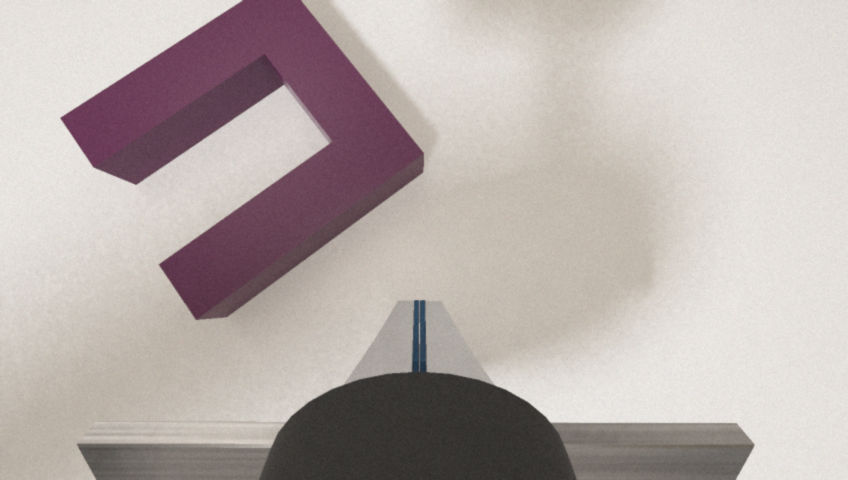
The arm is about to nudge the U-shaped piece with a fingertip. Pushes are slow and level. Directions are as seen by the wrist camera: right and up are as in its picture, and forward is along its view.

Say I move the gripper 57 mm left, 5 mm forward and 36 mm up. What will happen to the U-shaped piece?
It slides, and turns clockwise by about 20° (seen from above).

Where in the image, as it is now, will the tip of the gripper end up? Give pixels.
(254, 199)

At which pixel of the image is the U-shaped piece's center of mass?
(268, 137)

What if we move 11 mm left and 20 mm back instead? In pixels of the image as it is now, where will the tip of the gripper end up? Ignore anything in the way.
(379, 320)

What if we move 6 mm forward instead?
(419, 305)

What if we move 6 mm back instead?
(419, 311)

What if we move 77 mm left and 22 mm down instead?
(185, 375)
